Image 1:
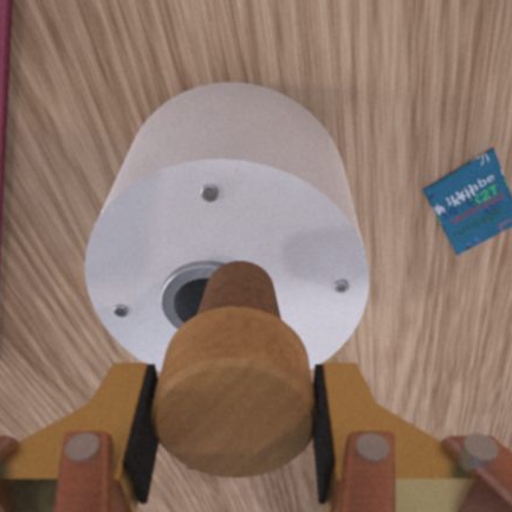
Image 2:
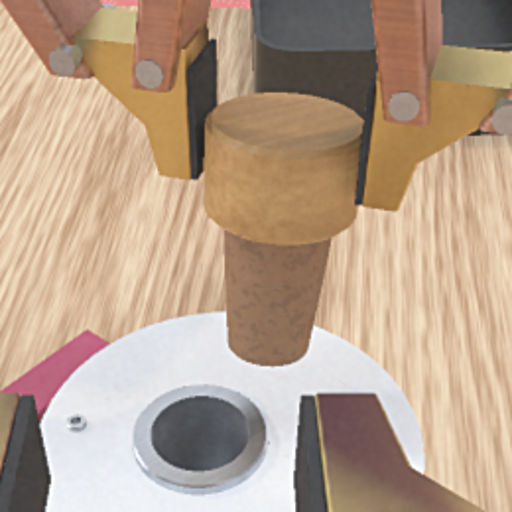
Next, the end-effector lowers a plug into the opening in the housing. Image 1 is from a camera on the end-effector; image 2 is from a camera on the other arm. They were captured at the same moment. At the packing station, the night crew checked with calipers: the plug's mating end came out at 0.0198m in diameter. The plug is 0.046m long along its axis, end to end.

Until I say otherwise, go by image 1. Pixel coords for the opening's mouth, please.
(209, 306)
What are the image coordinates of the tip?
(240, 291)
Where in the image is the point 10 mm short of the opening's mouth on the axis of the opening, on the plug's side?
(206, 330)
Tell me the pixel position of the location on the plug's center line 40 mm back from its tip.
(235, 403)
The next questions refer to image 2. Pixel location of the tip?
(268, 342)
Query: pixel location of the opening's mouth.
(200, 432)
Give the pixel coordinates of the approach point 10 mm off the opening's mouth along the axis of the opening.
(197, 398)
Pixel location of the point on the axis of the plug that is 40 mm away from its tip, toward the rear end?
(284, 153)
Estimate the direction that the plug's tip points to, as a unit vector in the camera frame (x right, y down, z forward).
[-0.04, 0.78, 0.63]
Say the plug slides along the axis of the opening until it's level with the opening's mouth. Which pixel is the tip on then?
(267, 387)
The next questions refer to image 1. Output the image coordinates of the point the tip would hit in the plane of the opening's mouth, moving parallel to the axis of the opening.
(242, 260)
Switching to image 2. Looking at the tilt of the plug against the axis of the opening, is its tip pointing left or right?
Left
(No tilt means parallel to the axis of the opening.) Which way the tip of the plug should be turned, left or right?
It should be turned to the right.
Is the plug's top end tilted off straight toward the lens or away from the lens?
Away from the lens, 8 degrees.
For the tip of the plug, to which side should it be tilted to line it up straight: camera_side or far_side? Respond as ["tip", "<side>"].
["tip", "far_side"]
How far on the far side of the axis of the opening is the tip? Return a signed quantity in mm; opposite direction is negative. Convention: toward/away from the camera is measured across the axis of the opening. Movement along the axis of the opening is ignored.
12.0
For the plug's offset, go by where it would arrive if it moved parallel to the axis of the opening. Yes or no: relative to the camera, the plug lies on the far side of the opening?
Yes
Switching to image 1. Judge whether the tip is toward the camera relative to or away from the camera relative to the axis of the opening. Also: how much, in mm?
Toward, 17.0 mm
